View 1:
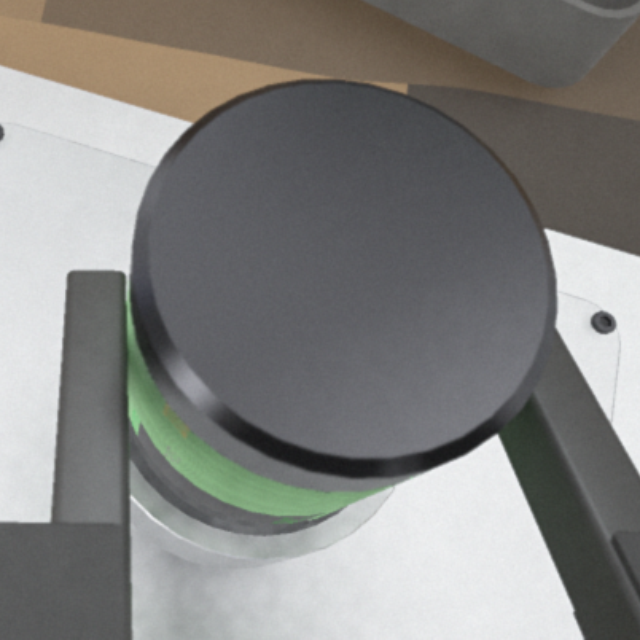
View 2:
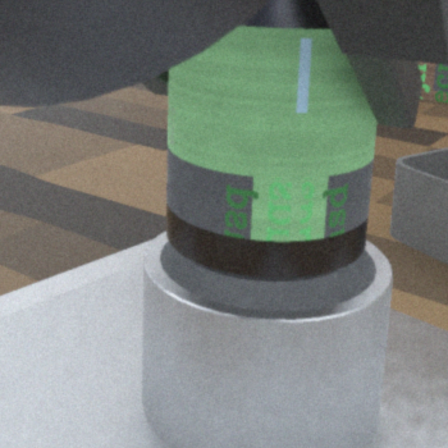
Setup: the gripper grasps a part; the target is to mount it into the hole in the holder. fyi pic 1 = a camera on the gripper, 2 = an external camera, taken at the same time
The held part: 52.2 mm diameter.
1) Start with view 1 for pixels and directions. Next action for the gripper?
It's lined up and straight, so slide it straight in.
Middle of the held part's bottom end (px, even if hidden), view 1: (255, 386)
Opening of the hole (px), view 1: (251, 383)
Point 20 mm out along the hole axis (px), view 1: (268, 359)
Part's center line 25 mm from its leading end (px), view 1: (277, 354)
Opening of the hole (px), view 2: (267, 257)
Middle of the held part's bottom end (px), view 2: (265, 239)
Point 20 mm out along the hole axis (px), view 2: (271, 187)
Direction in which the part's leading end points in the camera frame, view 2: [-0.03, 0.97, 0.24]
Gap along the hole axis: 5.8 mm
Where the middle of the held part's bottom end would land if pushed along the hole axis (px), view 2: (263, 260)
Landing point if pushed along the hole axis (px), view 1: (251, 392)
